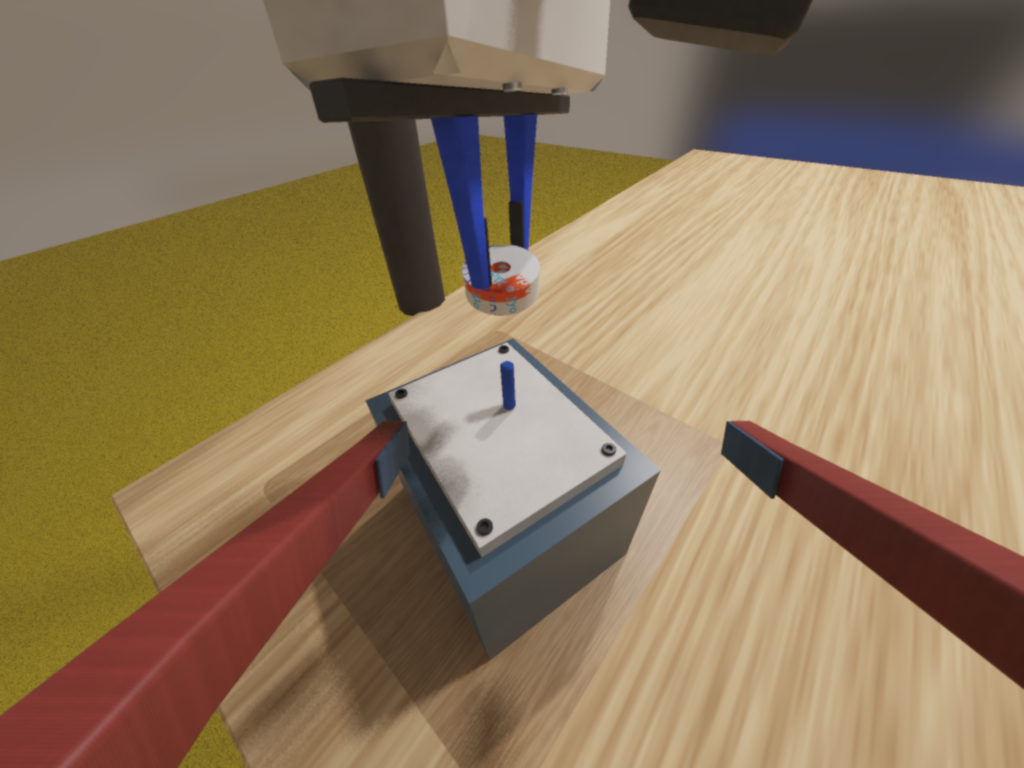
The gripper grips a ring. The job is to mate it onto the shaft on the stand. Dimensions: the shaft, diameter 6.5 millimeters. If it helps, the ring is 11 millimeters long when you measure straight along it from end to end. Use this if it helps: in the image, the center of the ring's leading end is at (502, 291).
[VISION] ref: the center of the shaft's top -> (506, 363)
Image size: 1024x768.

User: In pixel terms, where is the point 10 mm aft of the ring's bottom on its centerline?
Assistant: (501, 268)

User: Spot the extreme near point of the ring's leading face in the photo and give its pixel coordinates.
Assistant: (503, 316)

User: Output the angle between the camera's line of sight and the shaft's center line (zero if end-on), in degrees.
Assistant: 50°

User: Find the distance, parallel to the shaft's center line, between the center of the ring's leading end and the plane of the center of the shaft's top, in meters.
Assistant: 0.0365 m

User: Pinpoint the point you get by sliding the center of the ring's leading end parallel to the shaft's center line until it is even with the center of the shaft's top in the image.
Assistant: (506, 363)

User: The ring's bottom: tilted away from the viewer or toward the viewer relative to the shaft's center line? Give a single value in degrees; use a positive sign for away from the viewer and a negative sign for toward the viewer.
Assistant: +10

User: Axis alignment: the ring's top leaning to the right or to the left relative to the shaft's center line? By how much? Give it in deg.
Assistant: 0°

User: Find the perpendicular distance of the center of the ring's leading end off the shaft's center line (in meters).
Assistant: 0.0000 m
